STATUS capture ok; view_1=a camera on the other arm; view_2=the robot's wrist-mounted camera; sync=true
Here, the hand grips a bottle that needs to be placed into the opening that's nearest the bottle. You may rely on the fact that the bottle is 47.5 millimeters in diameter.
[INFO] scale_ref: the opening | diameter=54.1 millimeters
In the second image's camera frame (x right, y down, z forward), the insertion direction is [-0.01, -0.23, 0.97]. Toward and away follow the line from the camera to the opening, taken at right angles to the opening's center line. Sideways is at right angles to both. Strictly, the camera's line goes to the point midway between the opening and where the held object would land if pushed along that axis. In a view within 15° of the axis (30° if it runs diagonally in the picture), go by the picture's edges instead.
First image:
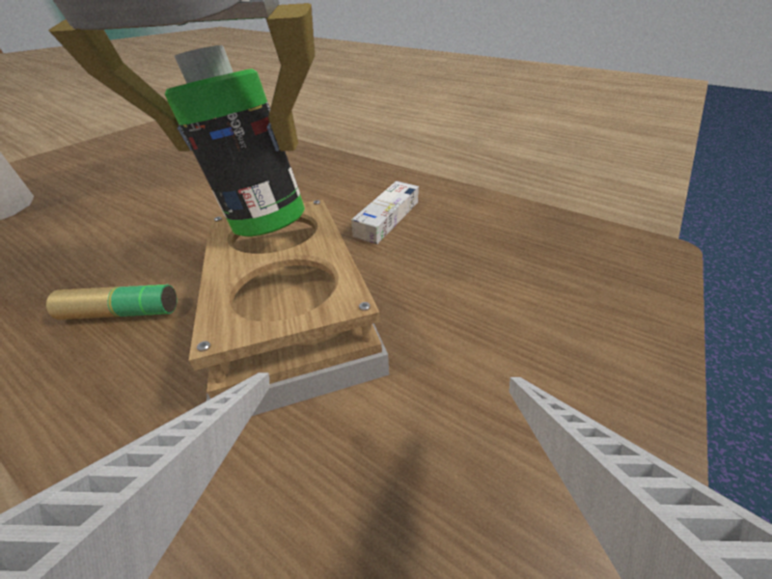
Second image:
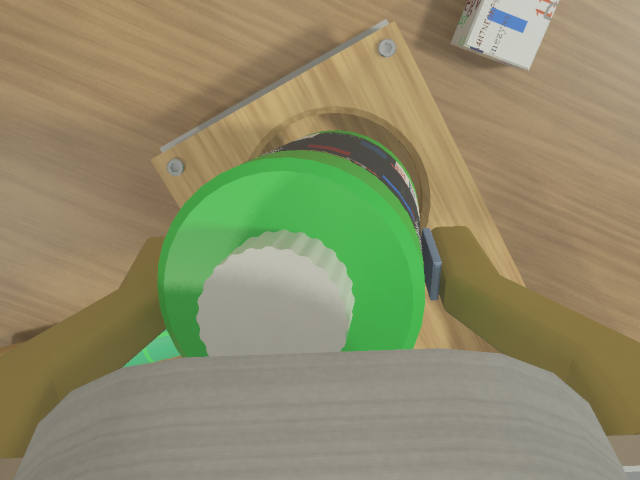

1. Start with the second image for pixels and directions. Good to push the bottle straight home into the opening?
Not yet. Swing the bottle's rear end 9° right, pivoting on its leading end. Then slide it straight in.
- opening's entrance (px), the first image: (273,230)
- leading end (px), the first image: (270,220)
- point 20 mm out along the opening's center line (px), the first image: (265,202)
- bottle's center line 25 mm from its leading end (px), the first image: (254,182)
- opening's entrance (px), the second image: (334,204)
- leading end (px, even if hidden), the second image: (335,212)
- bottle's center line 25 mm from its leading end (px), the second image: (325,230)
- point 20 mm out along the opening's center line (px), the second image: (338,217)
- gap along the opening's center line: 7.9 mm
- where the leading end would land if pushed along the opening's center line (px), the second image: (334,207)
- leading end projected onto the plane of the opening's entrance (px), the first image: (272,231)
